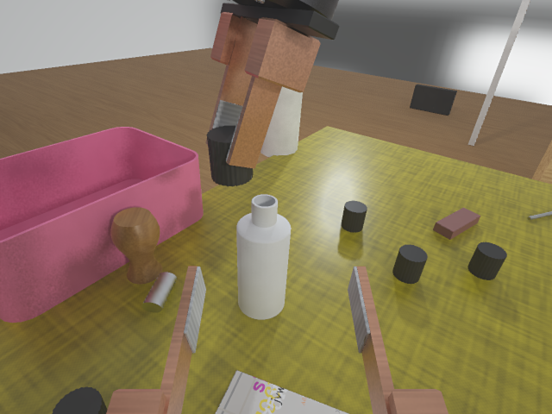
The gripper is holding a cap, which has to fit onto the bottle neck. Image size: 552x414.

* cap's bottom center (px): [232, 175]
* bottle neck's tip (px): [264, 200]
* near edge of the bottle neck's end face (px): [265, 208]
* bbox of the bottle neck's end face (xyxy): [251, 194, 277, 208]
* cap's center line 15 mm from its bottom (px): [230, 152]
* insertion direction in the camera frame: [-0.05, 0.84, 0.54]
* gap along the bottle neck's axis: 2.72 cm
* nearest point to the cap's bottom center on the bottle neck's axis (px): [265, 164]
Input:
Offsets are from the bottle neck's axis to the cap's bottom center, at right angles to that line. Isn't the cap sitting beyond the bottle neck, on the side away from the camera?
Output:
No
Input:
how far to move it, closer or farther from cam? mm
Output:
farther, 16.2 mm
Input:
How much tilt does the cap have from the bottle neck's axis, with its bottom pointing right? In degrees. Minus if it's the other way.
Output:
2
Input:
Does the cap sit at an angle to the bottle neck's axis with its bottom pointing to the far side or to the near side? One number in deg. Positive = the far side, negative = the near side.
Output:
2
